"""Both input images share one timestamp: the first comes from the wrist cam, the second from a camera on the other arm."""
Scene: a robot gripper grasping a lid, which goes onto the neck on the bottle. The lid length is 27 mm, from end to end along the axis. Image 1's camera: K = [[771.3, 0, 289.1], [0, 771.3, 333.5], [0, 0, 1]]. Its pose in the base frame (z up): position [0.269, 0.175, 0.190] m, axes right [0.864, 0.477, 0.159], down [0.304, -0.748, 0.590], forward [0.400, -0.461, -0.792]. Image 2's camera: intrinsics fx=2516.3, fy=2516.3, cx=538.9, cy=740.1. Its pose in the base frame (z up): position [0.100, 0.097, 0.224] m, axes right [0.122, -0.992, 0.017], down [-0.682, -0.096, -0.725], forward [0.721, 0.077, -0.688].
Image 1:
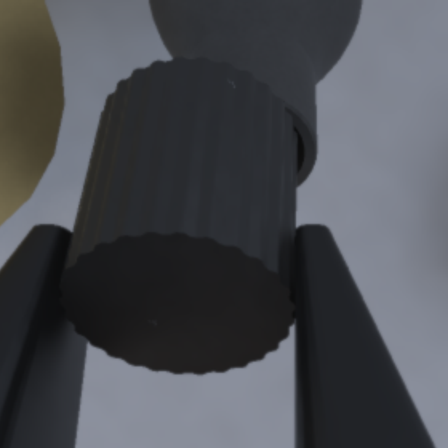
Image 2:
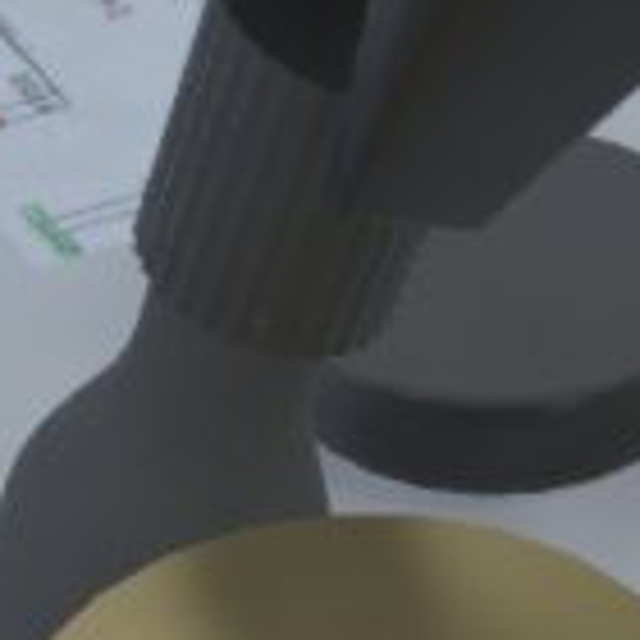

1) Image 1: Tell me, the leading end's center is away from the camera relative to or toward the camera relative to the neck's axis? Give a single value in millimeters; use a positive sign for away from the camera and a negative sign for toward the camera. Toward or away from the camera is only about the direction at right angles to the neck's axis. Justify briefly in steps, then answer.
Image 1: leading end at x=199, y=141, neck at x=246, y=152
Image 2: leading end at x=264, y=268, neck at x=267, y=234
Let g be the gap along the axis, d the offset away from image 1's camera, and s the offset to the right in image 1
s ≈ -6.1 mm
In image 1 it looks -0.9 mm out along the axis: 0.64 g + 0.76 d + 0.04 s = -0.9
In image 2 it looks 0.7 mm across the axis (right is positive): 0.93 d - 0.36 s = 0.7
Solving: g = 0.9 mm, d = -1.6 mm
Final answer: -1.6

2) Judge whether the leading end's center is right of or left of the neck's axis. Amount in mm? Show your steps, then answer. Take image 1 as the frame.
Leading end at x=199, y=141, neck at x=246, y=152
Gap along the axis ≈ 0.8 mm
Pushed straight on, it lands at x=199, y=137
Its miss has a component of 48.2 px left
Scale that way ≈ 7.92 px/mm
Offset = 48.2 / 7.92 = 6.1 mm
Final answer: left, 6.1 mm
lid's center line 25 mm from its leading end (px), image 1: x=180, y=299
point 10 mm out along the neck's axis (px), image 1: x=243, y=207
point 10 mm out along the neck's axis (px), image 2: x=296, y=146
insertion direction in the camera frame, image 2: [-0.34, 0.65, 0.68]
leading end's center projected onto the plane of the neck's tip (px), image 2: x=262, y=275
